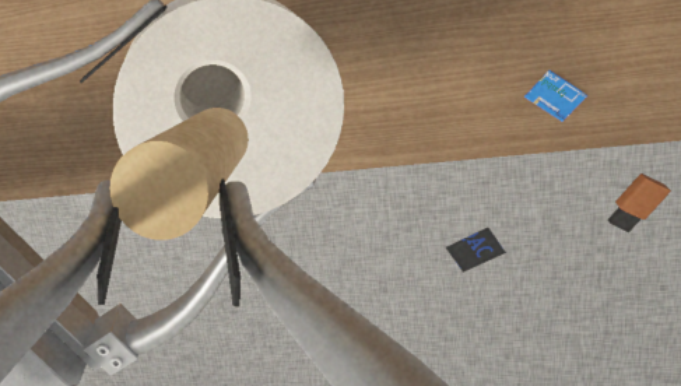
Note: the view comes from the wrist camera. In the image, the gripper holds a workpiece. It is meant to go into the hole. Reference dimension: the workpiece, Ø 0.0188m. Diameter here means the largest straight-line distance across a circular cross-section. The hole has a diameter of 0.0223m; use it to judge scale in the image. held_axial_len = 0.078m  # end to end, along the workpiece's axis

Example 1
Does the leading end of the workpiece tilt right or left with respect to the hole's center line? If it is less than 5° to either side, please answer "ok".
right
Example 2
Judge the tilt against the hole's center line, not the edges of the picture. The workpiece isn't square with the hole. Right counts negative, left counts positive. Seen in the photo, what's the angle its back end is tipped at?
11°
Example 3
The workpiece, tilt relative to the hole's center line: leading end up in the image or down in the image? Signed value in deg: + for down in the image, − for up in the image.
10
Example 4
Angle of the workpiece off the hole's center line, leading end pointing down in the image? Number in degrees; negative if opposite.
10
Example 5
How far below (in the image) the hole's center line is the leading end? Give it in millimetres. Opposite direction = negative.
5.3
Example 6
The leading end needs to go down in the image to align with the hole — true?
no
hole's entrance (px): (212,97)
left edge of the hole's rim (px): (179,97)
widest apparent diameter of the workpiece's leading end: 63 px
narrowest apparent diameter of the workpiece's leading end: 61 px
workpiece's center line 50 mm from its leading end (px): (186,166)
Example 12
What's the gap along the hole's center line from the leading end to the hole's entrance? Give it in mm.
Unclear when looking along the axis: probably 24 to 48 mm. A side view would settle it.
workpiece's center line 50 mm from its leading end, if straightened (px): (228,205)
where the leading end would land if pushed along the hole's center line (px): (212,112)
